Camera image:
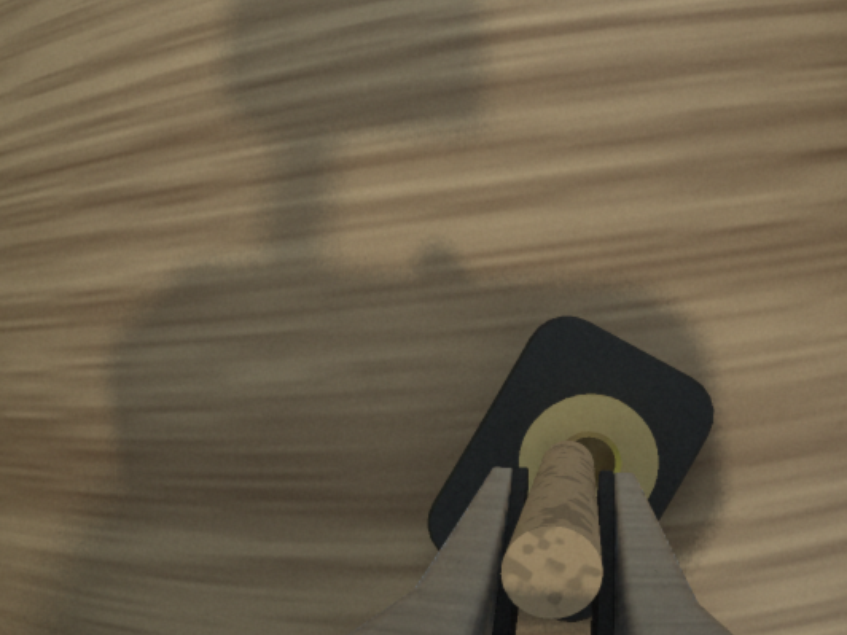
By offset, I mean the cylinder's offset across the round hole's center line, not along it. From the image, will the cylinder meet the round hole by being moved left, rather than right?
No

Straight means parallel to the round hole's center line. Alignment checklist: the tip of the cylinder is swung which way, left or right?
left

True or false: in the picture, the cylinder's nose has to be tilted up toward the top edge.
False
